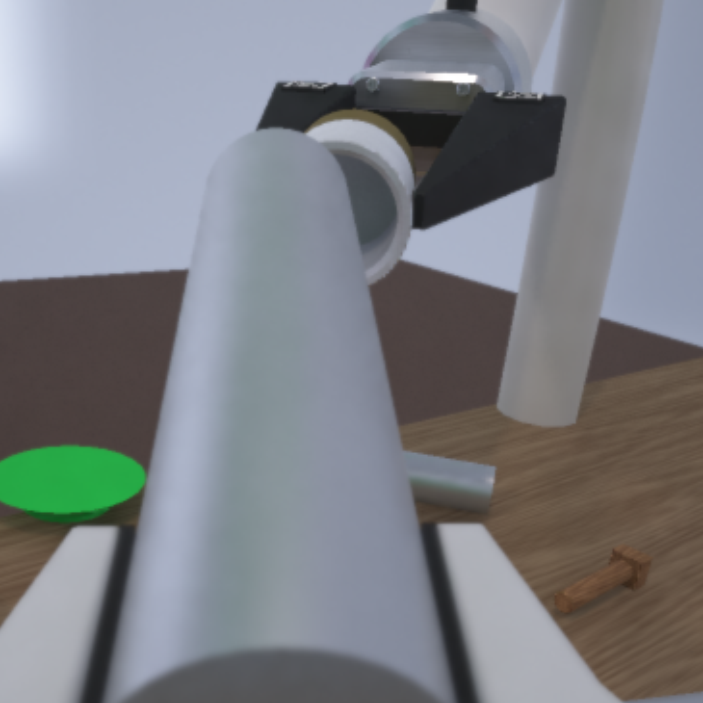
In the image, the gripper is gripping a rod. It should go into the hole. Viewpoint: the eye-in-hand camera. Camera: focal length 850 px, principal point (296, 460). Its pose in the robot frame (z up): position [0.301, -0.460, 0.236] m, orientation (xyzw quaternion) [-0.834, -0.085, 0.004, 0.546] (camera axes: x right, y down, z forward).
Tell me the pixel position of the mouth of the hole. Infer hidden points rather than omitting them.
(334, 220)
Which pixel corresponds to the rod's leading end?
(276, 202)
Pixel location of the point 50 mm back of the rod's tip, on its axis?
(277, 308)
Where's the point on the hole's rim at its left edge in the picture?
(273, 218)
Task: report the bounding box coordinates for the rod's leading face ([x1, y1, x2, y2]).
[204, 128, 348, 269]
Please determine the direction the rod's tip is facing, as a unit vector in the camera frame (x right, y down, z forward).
[-0.02, -0.59, 0.81]
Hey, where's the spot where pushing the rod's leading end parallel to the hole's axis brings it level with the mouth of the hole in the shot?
(297, 171)
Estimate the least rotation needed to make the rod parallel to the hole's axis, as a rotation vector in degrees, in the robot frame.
[-5, 1, -9]
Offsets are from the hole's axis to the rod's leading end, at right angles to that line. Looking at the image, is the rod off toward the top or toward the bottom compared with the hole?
It's off toward the top of the image.
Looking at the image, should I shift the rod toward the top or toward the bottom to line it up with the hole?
Shift it toward the bottom of the image.
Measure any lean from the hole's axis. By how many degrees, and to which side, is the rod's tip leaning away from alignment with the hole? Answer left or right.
9 degrees, left
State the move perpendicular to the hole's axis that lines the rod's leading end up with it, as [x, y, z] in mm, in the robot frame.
[10.2, 1.4, -10.5]
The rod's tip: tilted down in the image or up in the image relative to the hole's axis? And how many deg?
Up, 6°
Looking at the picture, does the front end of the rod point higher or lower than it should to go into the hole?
higher
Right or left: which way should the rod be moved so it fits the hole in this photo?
right
